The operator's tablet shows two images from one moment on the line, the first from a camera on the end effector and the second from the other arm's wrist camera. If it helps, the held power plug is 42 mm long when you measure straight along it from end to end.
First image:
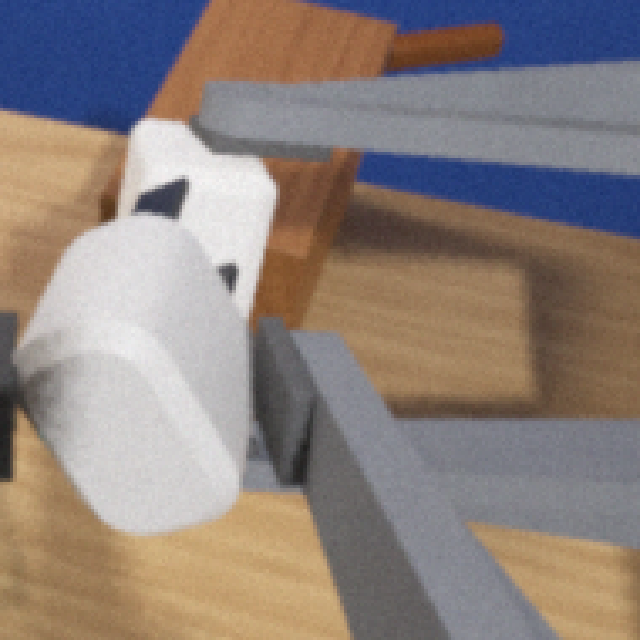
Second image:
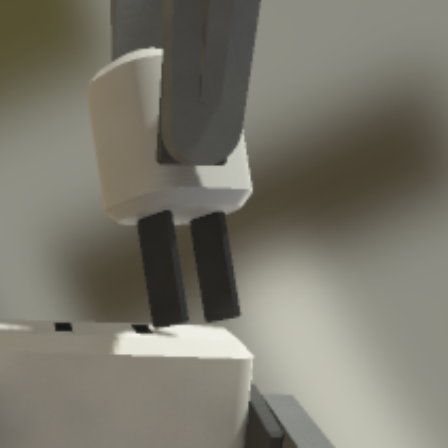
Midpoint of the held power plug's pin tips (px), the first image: (190, 230)
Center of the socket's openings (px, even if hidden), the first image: (176, 340)
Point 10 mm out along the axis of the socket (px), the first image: (186, 378)
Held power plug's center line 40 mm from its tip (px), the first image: (123, 433)
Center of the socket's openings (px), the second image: (102, 328)
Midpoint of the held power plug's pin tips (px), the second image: (197, 323)
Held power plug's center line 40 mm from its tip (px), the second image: (159, 82)
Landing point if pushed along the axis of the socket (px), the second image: (197, 329)
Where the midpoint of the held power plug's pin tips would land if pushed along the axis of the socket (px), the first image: (189, 227)

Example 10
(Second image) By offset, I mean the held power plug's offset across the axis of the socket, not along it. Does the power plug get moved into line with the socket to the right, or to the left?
left

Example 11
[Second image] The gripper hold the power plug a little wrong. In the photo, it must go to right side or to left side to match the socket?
Left side

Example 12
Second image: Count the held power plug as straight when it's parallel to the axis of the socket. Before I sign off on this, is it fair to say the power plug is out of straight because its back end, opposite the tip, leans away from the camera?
Yes

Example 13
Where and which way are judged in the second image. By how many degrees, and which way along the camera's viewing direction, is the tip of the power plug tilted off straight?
13° toward the camera

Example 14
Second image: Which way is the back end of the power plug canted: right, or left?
It's canted left.

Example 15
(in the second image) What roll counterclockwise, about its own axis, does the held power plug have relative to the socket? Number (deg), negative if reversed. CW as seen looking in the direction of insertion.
39

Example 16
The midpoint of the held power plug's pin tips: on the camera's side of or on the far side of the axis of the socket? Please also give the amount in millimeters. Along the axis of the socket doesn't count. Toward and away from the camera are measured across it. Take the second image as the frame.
Far side, 3.6 mm

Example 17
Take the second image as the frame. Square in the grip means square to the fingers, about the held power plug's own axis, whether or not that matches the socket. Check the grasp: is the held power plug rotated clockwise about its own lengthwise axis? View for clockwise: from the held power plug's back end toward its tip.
No

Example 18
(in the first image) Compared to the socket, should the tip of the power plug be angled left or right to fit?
Left.

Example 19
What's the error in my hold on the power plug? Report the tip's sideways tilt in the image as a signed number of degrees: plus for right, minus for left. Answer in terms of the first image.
17°
